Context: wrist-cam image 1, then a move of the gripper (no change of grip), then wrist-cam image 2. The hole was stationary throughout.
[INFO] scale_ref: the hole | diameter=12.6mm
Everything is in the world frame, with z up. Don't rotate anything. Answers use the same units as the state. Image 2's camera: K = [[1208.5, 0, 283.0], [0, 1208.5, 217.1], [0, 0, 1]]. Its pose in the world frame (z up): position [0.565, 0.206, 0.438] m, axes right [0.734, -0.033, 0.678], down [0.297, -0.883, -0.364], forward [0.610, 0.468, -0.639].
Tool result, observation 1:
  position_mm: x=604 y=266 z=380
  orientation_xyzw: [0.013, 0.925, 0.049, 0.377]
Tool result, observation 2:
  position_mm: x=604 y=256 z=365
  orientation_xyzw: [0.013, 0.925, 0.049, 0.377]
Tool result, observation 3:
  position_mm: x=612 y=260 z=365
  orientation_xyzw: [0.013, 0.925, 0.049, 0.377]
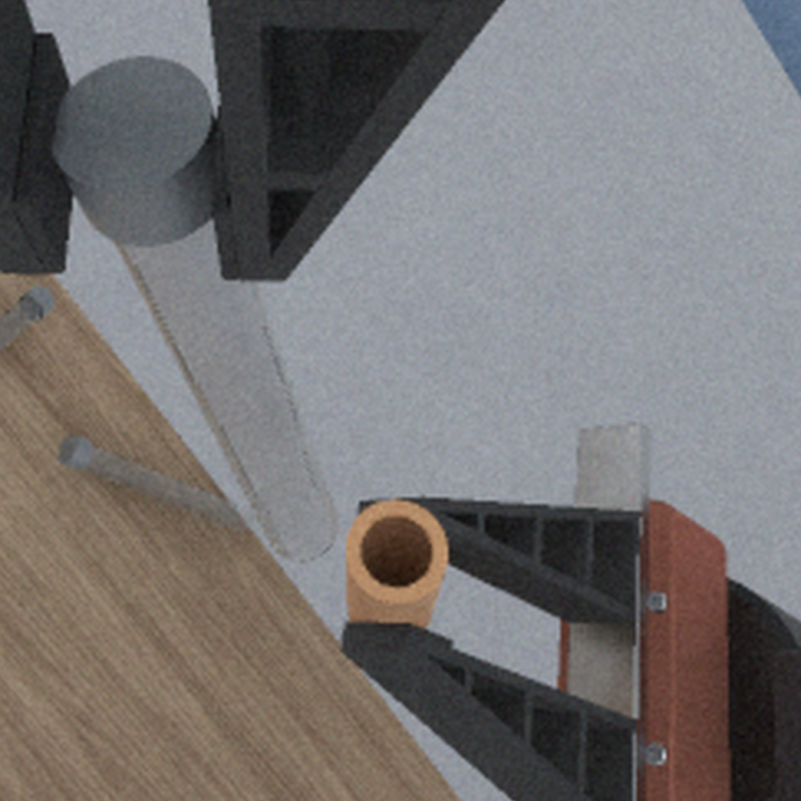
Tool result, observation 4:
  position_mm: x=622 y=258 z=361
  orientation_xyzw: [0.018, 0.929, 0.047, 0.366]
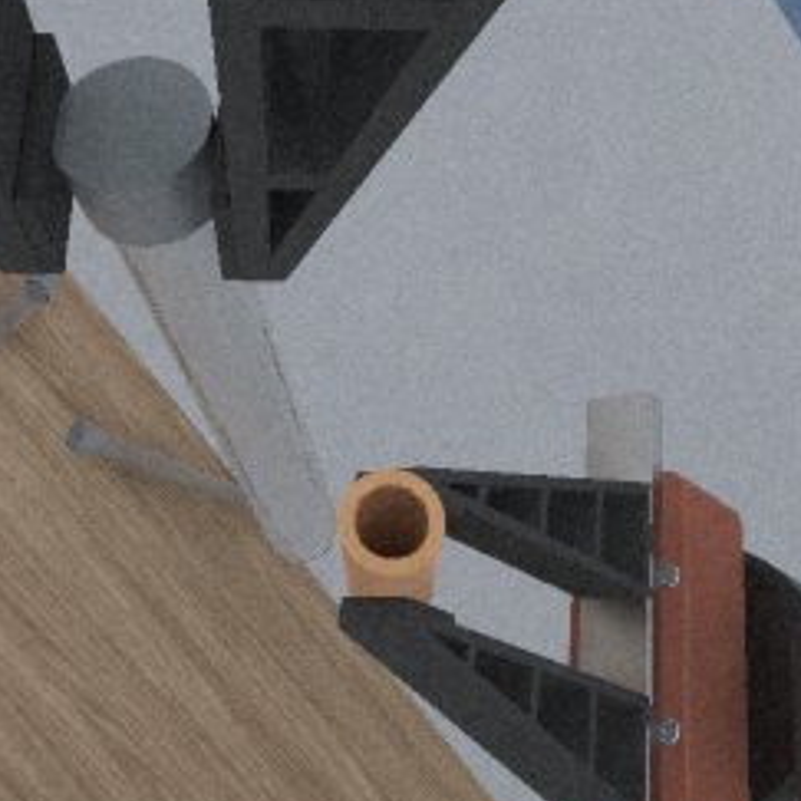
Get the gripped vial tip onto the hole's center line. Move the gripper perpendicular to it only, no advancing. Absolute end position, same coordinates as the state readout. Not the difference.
x=632 y=262 z=371

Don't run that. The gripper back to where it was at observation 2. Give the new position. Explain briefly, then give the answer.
Now at x=622 y=258 z=361
Move by x=-18 y=-2 z=4
x: 622 - 18 = 604
y: 258 - 2 = 256
z: 361 + 4 = 365
So: x=604 y=256 z=365
